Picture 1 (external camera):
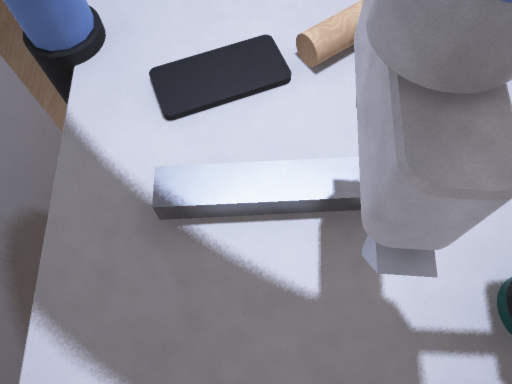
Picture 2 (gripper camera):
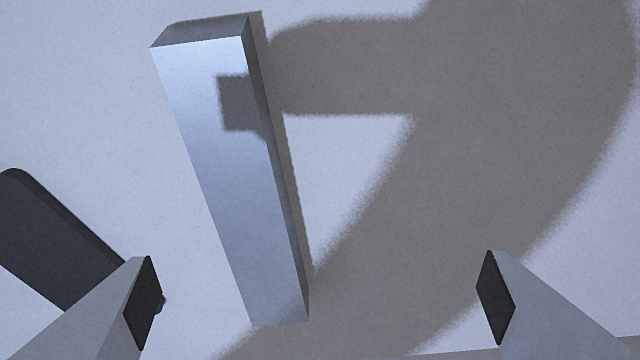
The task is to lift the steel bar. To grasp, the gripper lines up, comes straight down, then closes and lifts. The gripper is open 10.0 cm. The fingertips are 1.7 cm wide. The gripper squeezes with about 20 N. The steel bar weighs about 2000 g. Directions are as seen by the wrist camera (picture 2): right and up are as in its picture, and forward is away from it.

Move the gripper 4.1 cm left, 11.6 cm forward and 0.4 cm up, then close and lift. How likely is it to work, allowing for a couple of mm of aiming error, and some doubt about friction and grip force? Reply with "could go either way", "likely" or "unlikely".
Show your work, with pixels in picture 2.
Open fingertips: (160, 224) and (335, 221)
Their height above the table: 3.4 cm
Way in: clear.
Between the pads: nothing. They close 0.4 cm short of it.
Answer: unlikely
